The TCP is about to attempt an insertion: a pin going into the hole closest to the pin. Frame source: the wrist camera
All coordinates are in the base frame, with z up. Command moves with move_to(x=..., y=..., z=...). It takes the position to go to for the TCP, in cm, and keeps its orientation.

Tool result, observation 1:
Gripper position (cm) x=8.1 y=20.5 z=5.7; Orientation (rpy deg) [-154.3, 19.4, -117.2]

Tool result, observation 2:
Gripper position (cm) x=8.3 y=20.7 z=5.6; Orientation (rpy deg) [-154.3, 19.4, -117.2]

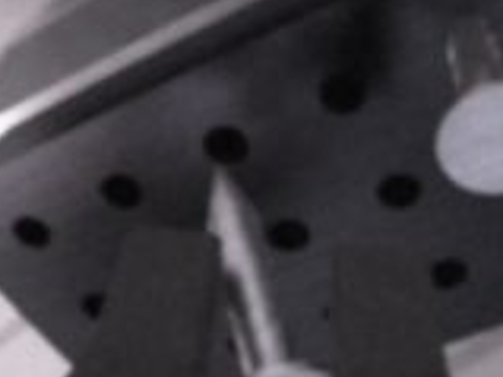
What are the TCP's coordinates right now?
x=8.3 y=20.7 z=5.6
